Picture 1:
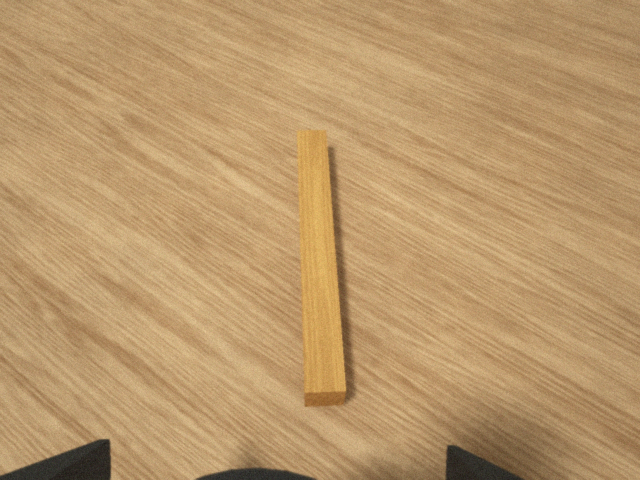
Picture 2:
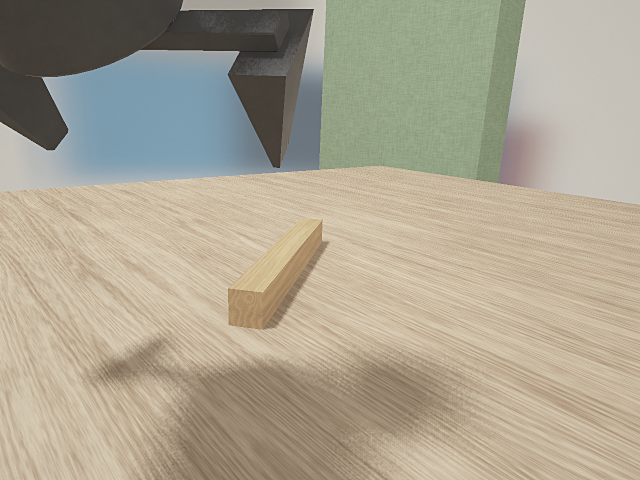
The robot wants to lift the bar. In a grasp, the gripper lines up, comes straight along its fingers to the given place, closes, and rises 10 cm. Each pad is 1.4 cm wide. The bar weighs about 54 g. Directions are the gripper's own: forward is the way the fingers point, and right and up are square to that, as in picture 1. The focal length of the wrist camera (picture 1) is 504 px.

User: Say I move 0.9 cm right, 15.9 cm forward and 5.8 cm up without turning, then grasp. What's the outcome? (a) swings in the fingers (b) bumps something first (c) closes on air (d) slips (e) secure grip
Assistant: e

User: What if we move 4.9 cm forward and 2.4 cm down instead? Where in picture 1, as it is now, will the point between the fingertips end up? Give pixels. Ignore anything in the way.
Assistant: [287, 455]

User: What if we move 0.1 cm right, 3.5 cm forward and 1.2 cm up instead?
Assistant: [288, 381]
